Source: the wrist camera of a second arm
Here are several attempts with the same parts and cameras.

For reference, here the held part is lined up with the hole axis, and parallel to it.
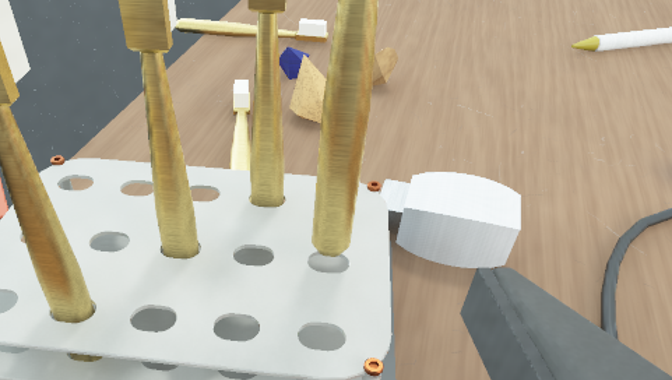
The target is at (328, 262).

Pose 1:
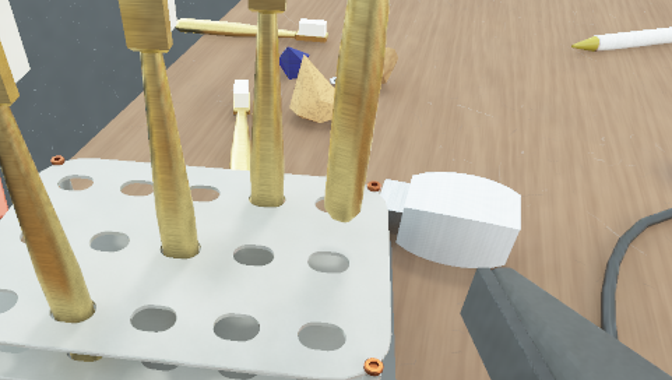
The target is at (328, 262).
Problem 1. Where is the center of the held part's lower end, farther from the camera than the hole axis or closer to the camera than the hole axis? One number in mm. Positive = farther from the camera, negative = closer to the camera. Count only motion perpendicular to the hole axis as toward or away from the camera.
11.0
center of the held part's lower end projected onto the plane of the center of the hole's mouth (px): (337, 242)
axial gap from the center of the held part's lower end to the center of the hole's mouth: 11.3 mm

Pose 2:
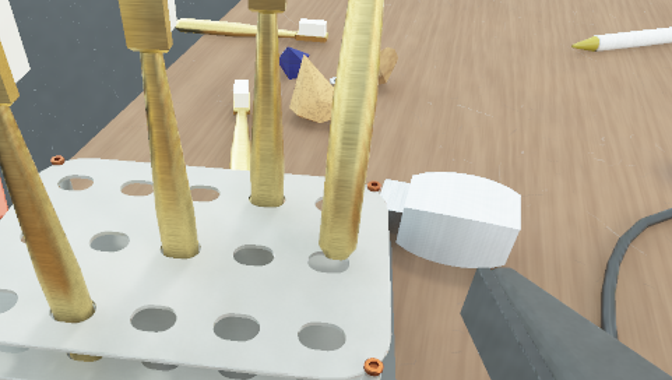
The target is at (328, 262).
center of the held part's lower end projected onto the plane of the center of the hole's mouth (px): (335, 262)
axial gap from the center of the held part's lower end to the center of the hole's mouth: 2.9 mm

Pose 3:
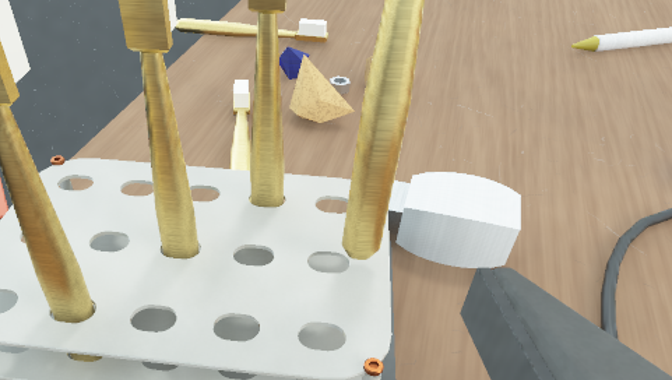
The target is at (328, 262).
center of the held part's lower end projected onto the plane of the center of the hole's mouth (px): (357, 265)
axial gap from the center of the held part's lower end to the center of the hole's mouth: 4.8 mm

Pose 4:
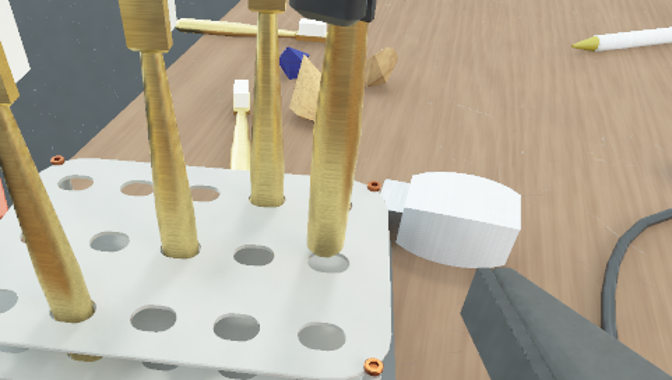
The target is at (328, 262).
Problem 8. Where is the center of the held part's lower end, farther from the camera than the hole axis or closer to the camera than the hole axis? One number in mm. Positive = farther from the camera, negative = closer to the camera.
4.8
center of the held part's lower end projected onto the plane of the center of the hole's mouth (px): (324, 252)
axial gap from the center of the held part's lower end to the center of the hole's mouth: 0.7 mm

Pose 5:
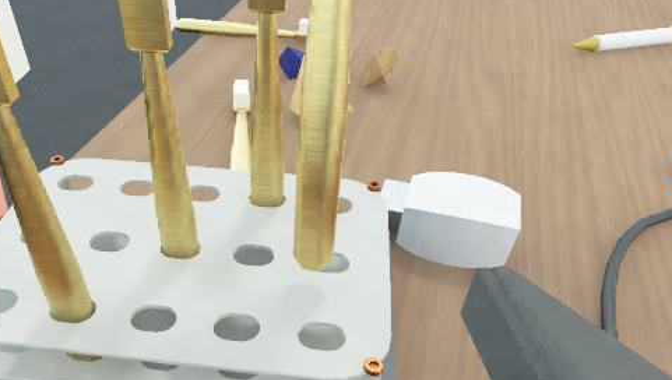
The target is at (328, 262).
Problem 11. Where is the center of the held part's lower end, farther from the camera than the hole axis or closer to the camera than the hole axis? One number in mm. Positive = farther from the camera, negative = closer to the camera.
-11.3
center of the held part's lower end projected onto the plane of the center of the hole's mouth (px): (310, 283)
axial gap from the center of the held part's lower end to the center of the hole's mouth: 7.5 mm

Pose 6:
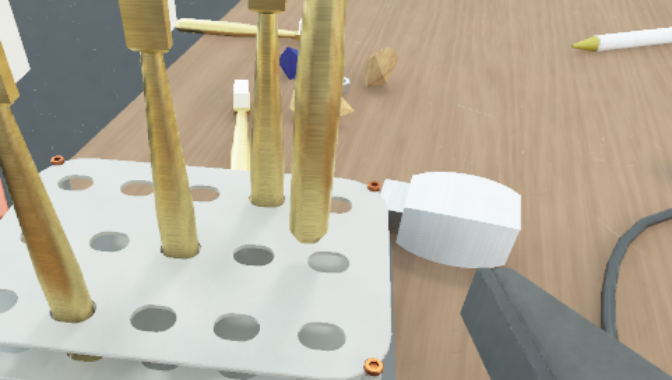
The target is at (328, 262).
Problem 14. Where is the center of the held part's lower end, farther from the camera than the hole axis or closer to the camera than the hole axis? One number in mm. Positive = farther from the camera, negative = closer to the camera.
0.4
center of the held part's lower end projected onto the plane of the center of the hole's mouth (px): (306, 259)
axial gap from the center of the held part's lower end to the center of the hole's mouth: 9.2 mm

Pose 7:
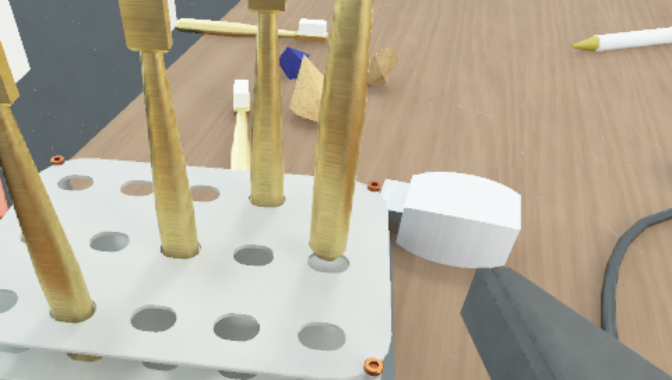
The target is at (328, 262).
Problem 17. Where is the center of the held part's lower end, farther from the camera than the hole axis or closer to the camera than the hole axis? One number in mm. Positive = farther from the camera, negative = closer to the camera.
1.7
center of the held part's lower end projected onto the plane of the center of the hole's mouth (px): (326, 258)
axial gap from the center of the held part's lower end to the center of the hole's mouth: 1.6 mm
